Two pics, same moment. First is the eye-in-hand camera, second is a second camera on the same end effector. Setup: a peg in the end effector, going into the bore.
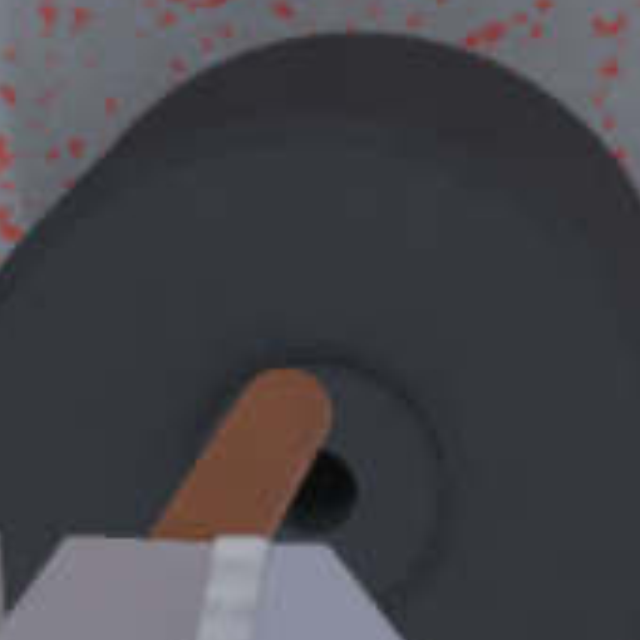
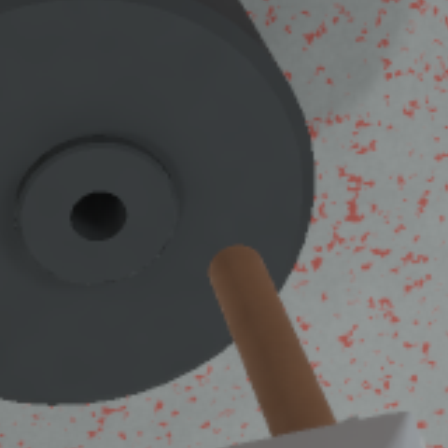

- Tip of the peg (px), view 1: [285, 412]
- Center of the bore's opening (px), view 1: [312, 491]
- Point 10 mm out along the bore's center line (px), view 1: [293, 543]
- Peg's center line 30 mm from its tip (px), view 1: [175, 598]
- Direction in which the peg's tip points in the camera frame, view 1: [0.03, -0.13, 0.99]
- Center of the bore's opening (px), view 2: [98, 216]
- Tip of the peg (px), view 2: [236, 270]
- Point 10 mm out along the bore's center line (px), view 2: [113, 265]
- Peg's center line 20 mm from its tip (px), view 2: [284, 382]
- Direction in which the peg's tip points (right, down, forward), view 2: [-0.37, -0.35, 0.86]
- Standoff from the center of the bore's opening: 18.8 mm
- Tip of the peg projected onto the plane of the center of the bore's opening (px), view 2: [197, 178]
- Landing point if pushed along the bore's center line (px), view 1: [321, 327]
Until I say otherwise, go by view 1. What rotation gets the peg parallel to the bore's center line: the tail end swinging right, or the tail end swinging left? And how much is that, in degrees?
Right, 2°
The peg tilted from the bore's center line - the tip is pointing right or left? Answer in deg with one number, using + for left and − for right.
-2
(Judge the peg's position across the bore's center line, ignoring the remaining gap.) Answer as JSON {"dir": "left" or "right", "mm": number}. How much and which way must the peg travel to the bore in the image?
{"dir": "left", "mm": 0.6}
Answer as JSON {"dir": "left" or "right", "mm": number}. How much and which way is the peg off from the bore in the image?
{"dir": "right", "mm": 0.6}
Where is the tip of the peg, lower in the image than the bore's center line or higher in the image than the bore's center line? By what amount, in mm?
Higher, 9.0 mm
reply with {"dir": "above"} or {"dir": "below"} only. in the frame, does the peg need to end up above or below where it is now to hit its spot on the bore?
{"dir": "below"}
